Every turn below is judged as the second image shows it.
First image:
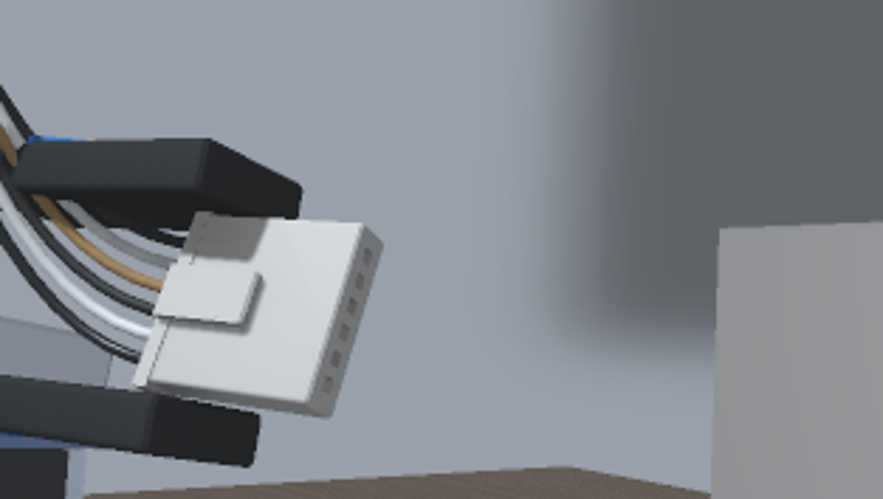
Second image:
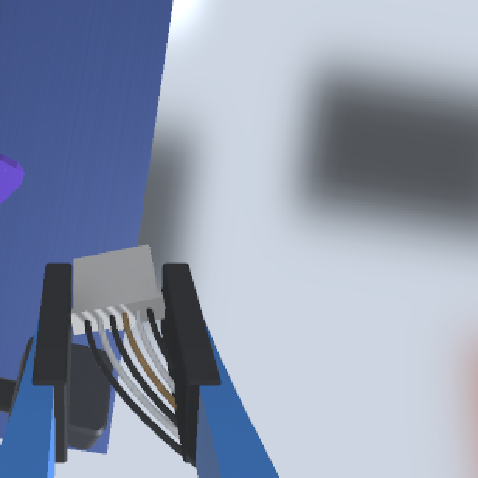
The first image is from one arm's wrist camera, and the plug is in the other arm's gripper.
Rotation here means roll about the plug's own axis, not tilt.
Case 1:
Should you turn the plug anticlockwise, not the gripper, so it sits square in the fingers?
No
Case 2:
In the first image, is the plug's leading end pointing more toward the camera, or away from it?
Toward
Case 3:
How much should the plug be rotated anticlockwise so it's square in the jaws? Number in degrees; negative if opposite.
-12
